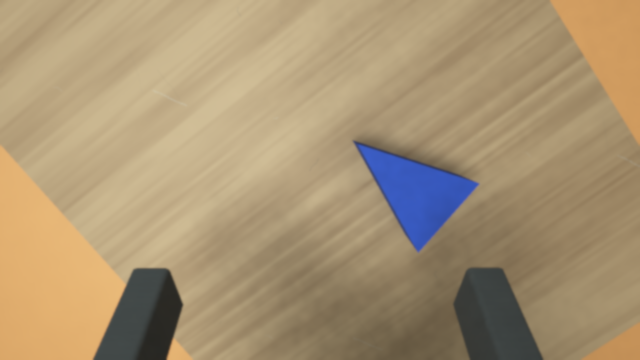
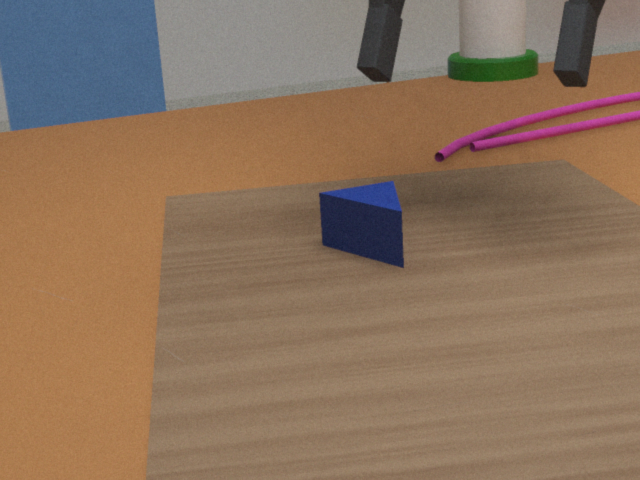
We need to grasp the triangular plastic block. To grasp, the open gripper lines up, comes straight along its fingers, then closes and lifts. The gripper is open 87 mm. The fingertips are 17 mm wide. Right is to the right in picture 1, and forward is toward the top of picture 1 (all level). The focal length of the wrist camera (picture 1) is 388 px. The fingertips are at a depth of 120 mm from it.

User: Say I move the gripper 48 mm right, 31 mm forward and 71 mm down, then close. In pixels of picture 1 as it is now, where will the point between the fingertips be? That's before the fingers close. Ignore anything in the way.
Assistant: (419, 160)

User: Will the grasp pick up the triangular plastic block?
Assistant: Yes.
